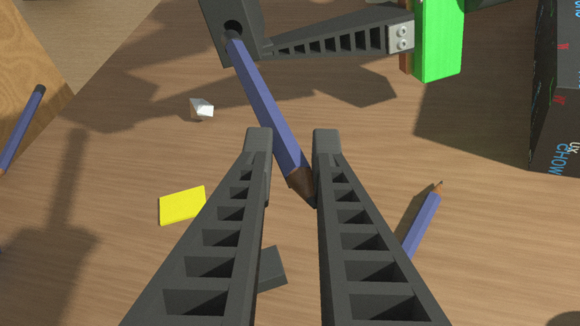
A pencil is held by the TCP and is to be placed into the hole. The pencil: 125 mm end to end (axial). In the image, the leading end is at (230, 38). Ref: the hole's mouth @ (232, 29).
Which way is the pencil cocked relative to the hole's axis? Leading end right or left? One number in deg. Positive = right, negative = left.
-15.4
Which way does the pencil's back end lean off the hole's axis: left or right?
right
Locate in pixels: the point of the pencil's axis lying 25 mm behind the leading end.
(240, 59)
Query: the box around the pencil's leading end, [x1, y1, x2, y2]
[222, 30, 237, 45]
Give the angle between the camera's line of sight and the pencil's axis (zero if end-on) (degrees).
23.5
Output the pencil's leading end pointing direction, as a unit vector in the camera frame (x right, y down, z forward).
[-0.29, -0.59, 0.76]
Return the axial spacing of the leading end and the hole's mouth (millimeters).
11.7
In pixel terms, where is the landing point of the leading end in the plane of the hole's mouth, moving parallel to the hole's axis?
(232, 29)
